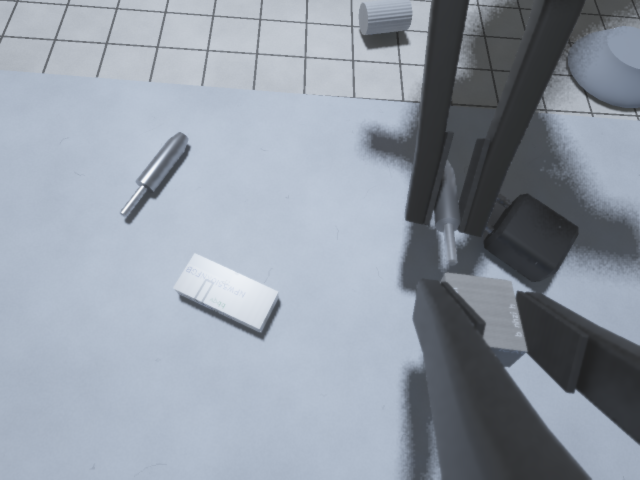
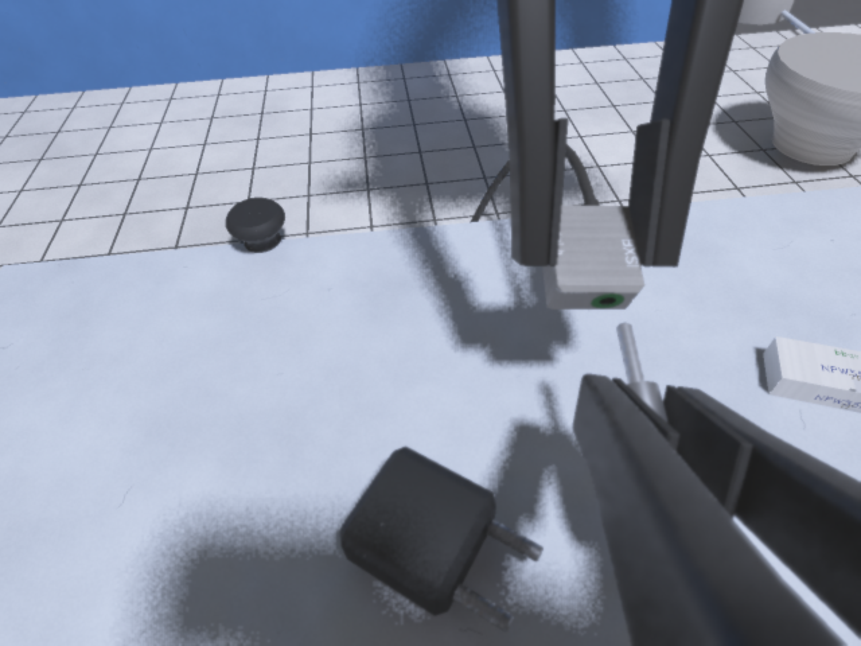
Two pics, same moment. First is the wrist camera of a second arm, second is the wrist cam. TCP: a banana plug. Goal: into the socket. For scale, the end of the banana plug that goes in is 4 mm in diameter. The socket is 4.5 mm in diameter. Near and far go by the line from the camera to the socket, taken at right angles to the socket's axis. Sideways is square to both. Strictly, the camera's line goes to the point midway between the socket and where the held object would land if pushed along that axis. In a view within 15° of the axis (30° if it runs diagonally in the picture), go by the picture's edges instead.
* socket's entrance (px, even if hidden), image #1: (461, 282)
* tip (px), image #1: (452, 263)
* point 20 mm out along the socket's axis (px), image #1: (455, 239)
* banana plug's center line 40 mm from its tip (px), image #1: (443, 184)
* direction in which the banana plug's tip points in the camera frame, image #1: [-0.10, 0.81, -0.58]
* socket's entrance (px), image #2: (607, 301)
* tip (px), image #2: (623, 325)
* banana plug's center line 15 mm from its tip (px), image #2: (635, 377)
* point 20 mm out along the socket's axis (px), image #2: (619, 370)
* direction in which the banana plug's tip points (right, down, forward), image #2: [-0.02, -0.88, 0.48]
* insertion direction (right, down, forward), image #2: [-0.01, -0.90, 0.43]
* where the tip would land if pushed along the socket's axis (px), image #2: (619, 300)
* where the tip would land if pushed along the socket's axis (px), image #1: (454, 280)

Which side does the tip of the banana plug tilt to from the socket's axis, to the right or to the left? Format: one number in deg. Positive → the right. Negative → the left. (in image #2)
-2

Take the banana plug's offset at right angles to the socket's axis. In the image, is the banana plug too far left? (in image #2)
No

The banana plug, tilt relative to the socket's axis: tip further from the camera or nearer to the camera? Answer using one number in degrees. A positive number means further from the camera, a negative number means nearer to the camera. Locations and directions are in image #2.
3

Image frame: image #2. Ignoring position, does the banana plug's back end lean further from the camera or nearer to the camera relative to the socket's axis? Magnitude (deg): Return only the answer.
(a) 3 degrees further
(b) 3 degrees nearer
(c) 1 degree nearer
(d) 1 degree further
b

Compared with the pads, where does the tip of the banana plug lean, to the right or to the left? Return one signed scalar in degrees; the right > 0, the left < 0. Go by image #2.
-9

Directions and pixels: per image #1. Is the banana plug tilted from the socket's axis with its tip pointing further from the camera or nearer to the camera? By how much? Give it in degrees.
further, 4 degrees

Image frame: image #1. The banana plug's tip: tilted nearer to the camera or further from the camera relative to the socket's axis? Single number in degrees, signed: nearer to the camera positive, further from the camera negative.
-4

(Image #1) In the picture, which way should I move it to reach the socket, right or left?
right
